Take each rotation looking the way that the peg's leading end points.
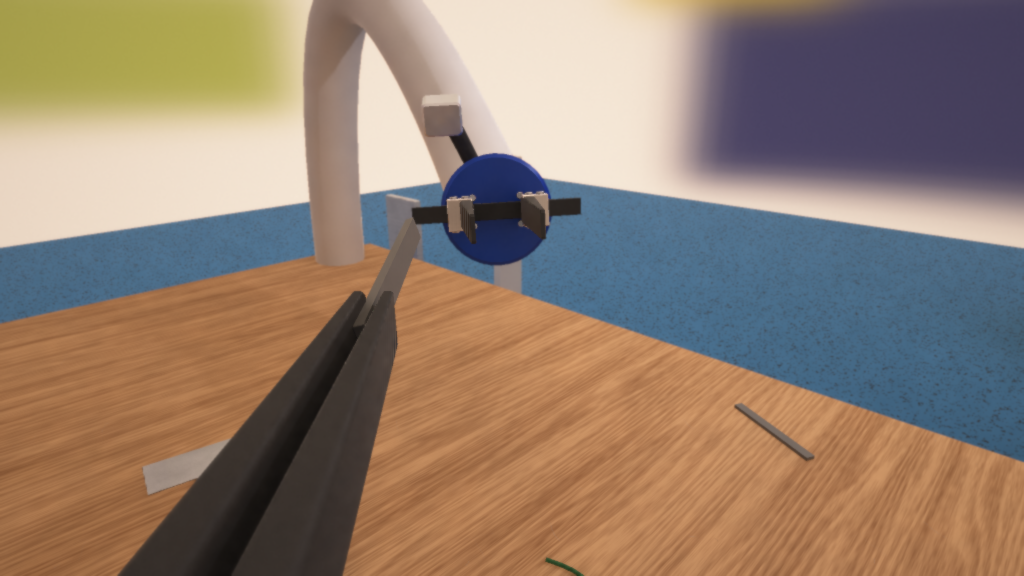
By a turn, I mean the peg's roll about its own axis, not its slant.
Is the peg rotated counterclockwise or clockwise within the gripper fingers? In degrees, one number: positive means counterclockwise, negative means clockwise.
17
